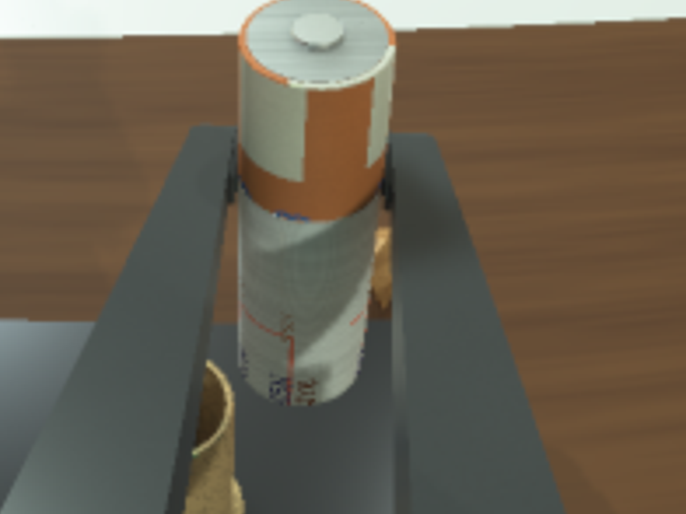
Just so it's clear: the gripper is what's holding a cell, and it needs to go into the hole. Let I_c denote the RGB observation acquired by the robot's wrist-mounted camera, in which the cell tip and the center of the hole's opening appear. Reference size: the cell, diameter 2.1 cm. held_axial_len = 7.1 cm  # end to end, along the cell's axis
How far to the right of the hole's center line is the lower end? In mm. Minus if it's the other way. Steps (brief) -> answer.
Lower end at x=299, y=357, hole at x=164, y=403
Gap along the axis ≈ 14.6 mm
Pushed straight in, it lands at x=296, y=401
Its miss has a component of 132.0 px to the right
Scale that way ≈ 5.59 px/mm
Offset = 132.0 / 5.59 = 23.6 mm
So: 23.6

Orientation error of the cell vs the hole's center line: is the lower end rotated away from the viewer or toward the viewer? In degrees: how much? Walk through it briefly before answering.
Lower end at x=299, y=357
50 mm back along its center line: x=312, y=146
If it were straight, that would be at x=313, y=161
The difference has a component of 15.3 px away from the viewer
At about 5.15 px/mm, that's 15.3 / 5.15 = 3.0 mm
Its top leans asin(3.0 / 50) = 3° that way, so its lower end points toward the viewer
So: 3° toward

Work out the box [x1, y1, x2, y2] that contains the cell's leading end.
[238, 311, 360, 406]

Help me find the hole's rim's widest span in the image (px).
125

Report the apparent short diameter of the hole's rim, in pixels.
103

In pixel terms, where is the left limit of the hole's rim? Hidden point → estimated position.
x=101, y=402

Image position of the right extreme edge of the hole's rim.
x=226, y=403

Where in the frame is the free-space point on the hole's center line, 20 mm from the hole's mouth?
x=159, y=342

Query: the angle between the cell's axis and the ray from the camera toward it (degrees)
37
